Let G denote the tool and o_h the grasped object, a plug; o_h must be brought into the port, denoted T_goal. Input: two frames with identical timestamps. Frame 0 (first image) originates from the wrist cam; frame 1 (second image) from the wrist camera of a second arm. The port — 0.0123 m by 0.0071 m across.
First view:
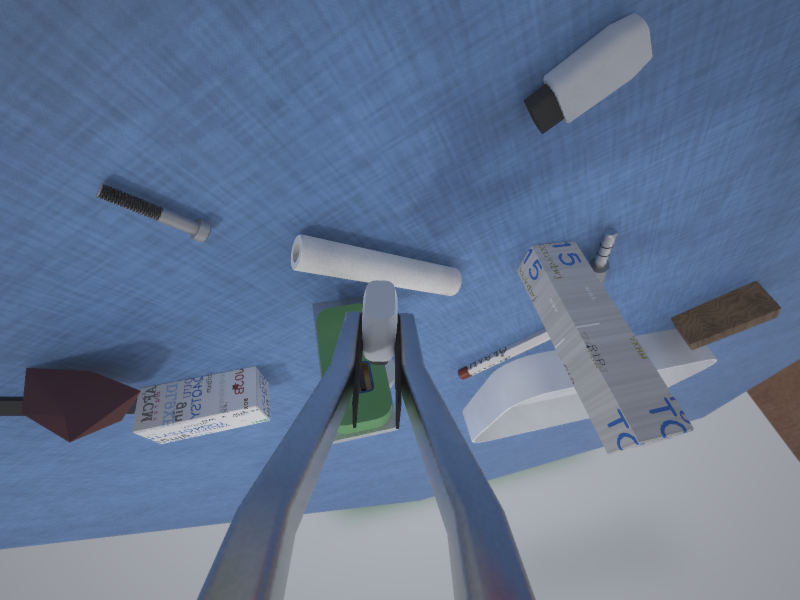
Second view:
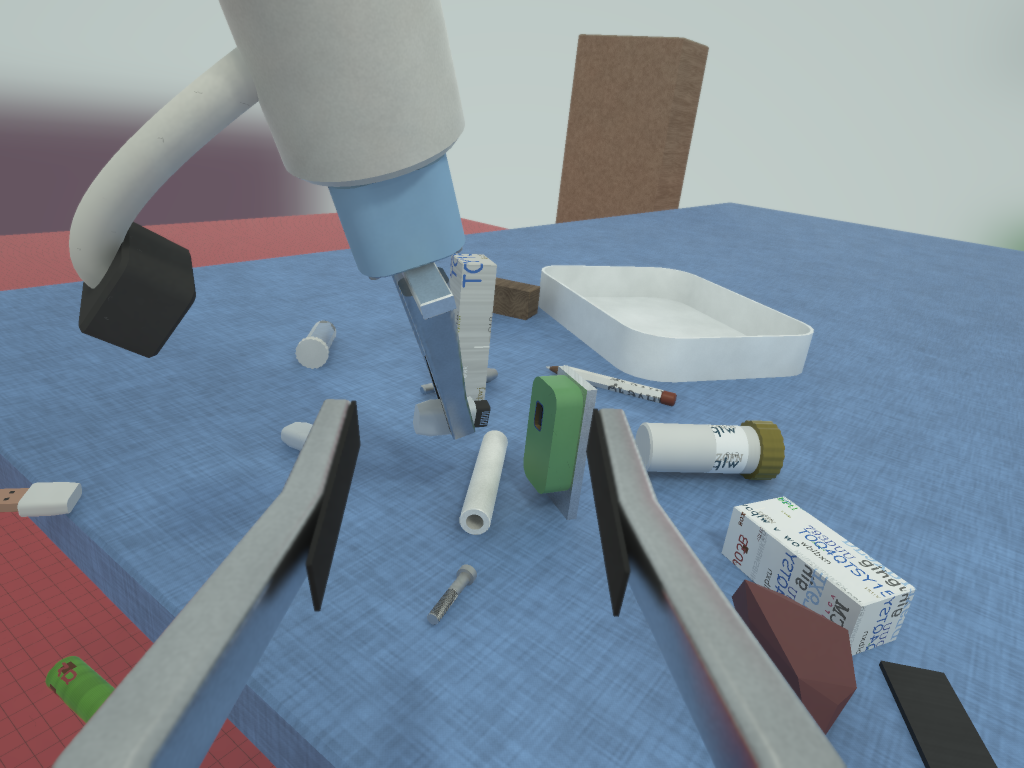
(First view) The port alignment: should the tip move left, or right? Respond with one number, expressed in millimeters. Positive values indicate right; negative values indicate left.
-7
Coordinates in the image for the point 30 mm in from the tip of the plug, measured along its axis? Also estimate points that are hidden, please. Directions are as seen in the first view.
[380, 305]
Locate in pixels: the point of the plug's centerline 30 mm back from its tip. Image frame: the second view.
[423, 418]
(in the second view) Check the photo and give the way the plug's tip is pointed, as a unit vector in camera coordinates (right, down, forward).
[0.92, -0.06, 0.39]
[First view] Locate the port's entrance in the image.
[361, 376]
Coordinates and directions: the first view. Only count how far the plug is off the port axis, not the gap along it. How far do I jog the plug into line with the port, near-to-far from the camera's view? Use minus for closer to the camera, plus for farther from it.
-1 mm
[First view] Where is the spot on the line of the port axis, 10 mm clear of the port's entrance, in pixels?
[361, 367]
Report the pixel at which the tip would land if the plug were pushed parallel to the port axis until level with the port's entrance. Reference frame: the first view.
[378, 374]
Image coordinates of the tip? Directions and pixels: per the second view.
[486, 413]
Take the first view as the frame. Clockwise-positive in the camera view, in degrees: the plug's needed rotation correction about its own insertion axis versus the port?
-13°
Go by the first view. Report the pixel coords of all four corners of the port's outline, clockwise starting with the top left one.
[351, 364], [367, 361], [373, 389], [355, 392]
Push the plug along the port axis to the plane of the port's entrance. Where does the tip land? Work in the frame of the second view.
[532, 409]
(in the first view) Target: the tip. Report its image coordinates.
[379, 349]
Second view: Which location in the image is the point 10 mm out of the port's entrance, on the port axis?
[519, 417]
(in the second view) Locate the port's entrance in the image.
[538, 415]
